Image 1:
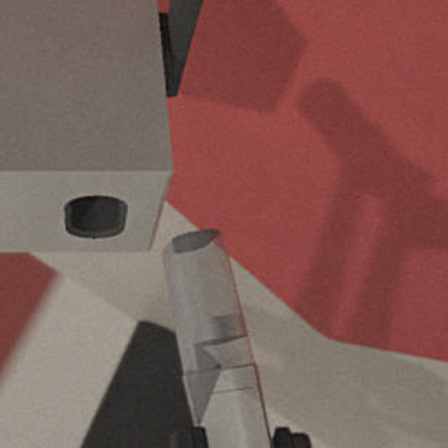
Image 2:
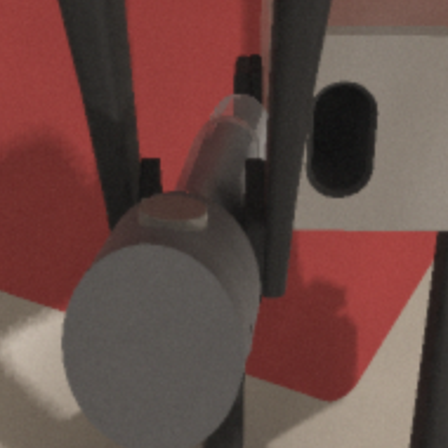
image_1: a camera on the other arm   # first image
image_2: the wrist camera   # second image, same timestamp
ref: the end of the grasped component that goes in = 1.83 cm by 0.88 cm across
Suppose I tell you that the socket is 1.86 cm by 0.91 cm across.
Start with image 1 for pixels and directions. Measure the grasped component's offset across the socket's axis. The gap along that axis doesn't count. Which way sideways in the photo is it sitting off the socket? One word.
right

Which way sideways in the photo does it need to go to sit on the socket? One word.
left

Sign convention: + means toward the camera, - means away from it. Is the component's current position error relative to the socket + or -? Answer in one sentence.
The error is -.

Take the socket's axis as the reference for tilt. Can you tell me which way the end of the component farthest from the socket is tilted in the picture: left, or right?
Right

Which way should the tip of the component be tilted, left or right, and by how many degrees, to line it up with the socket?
Right, 7 degrees

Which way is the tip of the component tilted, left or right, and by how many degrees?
Left, 7 degrees

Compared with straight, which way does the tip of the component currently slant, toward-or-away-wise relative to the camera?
Toward the camera

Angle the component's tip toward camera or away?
away

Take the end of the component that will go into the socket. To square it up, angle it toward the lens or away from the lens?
Away from the lens
